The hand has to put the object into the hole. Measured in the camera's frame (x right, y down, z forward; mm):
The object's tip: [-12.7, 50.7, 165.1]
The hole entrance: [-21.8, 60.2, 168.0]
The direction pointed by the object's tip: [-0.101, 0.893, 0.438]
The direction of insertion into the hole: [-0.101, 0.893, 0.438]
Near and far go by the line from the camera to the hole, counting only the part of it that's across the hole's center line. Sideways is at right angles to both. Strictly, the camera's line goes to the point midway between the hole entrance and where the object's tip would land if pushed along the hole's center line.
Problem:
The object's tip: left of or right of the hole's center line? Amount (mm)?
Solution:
8.2 mm right

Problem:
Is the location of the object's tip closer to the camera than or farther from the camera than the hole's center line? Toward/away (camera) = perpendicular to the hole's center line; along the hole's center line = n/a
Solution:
Farther

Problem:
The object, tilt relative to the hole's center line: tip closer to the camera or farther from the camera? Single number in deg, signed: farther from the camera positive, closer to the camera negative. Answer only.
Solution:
0.0
